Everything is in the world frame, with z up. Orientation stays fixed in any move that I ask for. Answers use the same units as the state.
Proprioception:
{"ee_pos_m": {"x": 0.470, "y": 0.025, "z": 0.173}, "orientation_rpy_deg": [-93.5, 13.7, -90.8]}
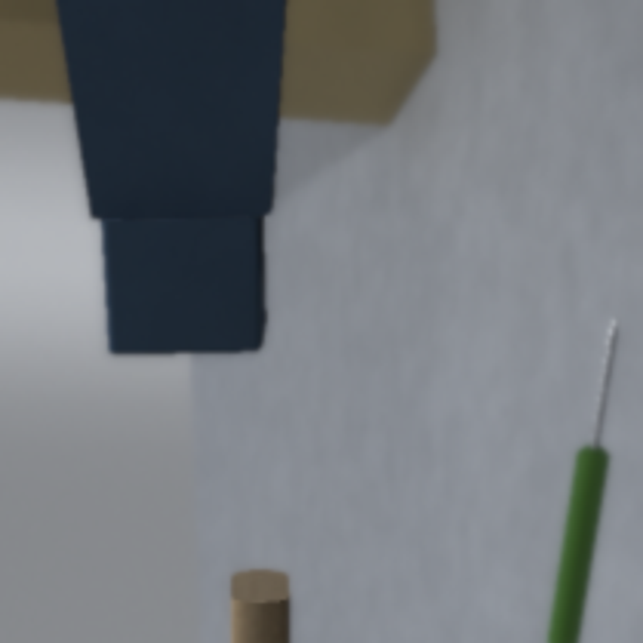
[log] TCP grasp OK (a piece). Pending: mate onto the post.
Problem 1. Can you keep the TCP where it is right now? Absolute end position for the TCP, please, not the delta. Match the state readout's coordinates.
{"x": 0.470, "y": 0.025, "z": 0.173}
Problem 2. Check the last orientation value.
[-93.5, 13.7, -90.8]
